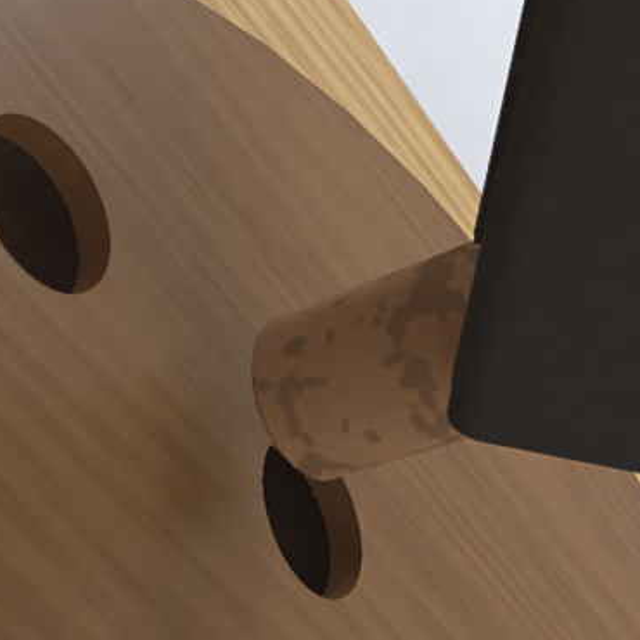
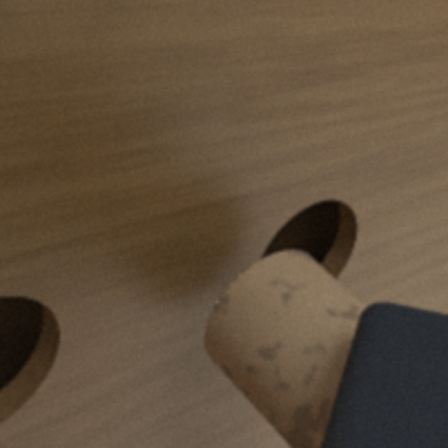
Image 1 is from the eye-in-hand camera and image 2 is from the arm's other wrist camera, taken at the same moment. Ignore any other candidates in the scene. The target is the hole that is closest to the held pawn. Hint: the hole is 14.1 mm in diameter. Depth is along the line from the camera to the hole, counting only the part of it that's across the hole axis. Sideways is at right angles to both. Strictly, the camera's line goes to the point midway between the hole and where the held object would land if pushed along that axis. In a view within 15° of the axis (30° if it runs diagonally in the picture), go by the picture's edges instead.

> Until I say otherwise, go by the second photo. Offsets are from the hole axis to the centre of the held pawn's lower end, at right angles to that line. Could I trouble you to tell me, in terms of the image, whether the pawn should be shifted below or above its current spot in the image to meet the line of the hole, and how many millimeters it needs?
Above, 7 mm

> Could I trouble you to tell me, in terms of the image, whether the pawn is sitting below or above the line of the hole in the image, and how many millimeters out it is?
Below, 7 mm

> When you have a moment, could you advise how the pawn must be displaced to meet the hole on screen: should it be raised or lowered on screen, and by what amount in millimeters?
Raised, 7 mm

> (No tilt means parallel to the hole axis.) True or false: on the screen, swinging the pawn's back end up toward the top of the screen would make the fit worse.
False

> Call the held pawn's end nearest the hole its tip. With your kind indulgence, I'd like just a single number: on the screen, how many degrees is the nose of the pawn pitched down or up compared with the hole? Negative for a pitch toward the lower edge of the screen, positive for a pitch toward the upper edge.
+2.5°

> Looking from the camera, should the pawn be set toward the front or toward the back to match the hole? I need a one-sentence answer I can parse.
It should be set toward the back.

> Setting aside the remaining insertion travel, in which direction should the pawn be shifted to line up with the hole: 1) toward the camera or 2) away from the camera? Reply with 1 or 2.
2

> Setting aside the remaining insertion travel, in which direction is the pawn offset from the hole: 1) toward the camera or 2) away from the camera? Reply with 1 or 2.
1

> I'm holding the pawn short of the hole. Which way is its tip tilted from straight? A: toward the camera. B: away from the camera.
A

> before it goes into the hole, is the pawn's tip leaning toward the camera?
yes
